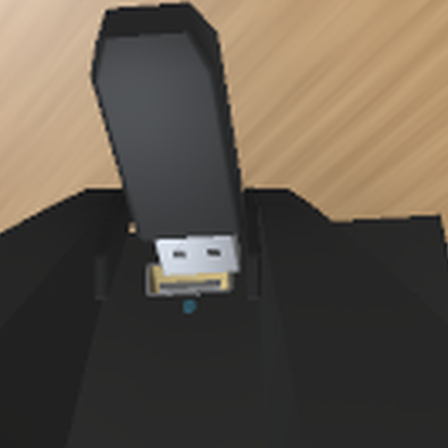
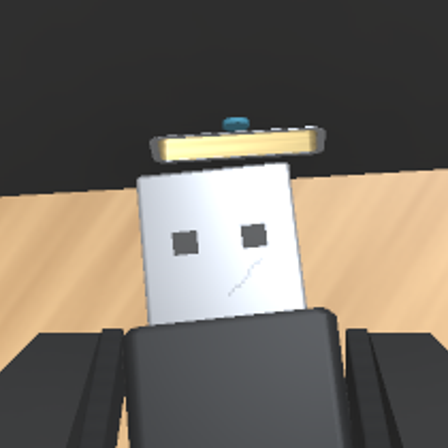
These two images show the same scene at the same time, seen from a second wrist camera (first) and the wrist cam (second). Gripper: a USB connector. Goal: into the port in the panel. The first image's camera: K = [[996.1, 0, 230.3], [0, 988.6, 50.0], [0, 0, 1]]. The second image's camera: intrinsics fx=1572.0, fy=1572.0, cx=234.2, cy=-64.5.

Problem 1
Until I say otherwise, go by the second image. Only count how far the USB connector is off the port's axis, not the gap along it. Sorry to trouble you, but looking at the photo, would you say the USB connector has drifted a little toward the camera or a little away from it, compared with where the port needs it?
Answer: away

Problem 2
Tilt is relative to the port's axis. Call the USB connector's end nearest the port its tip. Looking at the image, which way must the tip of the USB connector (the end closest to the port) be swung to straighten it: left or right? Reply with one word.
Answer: right

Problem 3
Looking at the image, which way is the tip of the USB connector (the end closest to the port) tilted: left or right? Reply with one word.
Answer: left

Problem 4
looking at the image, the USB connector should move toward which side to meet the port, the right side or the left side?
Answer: the right side

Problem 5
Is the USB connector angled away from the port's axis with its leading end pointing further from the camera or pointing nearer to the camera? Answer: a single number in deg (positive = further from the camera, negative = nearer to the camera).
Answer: -1
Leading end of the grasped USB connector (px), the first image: (201, 262)
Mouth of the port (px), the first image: (189, 277)
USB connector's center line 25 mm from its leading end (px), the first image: (179, 162)
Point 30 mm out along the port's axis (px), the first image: (171, 158)
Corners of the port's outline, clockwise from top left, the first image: (150, 266), (228, 261), (229, 288), (149, 293)
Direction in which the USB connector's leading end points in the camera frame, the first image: [0.11, 0.72, 0.69]
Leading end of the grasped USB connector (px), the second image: (212, 177)
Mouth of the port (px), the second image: (238, 145)
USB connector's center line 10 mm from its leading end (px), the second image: (225, 302)
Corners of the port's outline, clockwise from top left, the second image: (156, 139), (317, 129), (316, 150), (161, 160)
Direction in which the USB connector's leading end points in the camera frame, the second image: [-0.11, -0.89, 0.44]
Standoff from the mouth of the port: 2.0 mm
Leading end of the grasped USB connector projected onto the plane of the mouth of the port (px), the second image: (211, 152)
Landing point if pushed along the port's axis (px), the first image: (202, 269)
